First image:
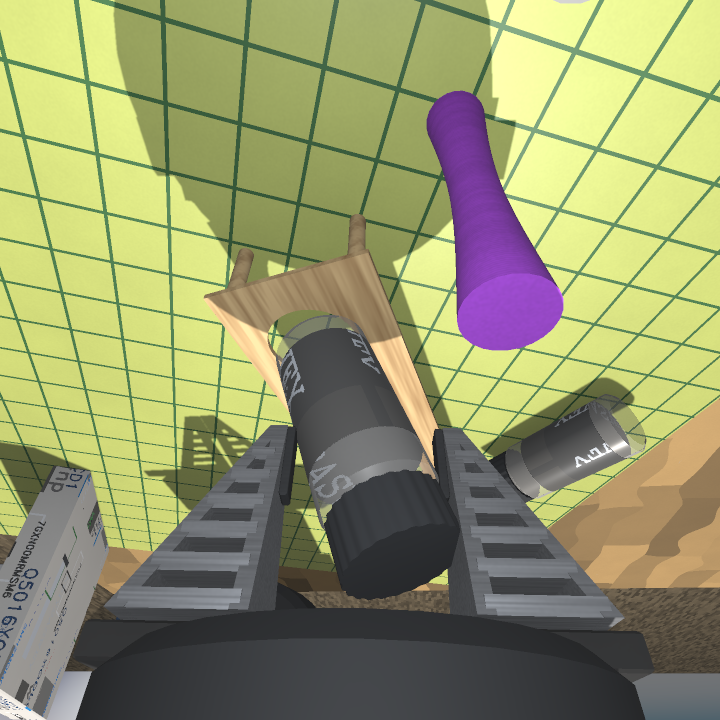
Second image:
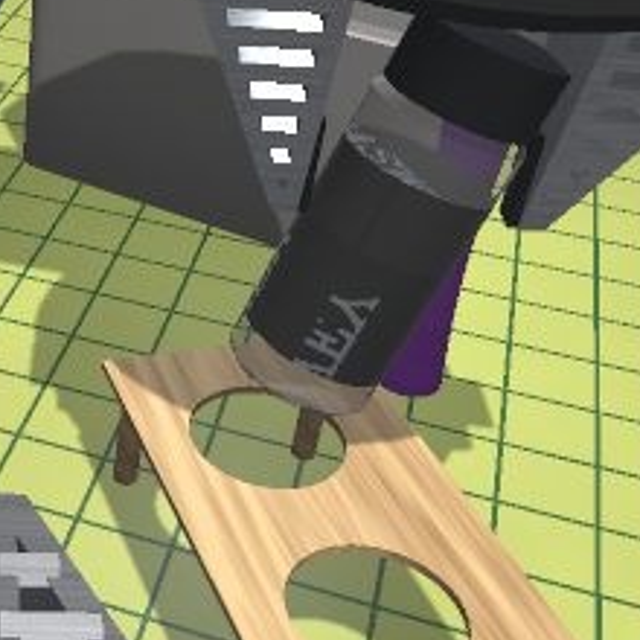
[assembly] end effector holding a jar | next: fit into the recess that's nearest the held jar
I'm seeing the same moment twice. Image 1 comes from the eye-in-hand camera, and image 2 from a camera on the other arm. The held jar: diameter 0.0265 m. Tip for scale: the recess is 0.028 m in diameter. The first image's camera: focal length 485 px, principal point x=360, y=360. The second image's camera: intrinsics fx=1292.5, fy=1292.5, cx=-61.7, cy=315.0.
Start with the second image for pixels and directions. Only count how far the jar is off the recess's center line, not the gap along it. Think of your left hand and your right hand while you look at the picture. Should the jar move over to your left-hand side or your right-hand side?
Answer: It should move over to the left-hand side.
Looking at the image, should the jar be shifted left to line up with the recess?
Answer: Yes
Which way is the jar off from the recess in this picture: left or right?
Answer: right
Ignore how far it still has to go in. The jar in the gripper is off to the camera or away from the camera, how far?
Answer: Away from the camera, 7.2 mm.
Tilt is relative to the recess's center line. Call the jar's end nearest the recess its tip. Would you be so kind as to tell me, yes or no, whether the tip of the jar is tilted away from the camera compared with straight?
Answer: No
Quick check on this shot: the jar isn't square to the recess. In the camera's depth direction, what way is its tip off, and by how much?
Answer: Toward the camera, 11°
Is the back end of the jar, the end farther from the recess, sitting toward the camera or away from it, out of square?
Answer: Away from it
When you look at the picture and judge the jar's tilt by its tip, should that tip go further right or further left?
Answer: The tip should go further right.
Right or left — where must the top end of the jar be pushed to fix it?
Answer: It must be pushed to the left.
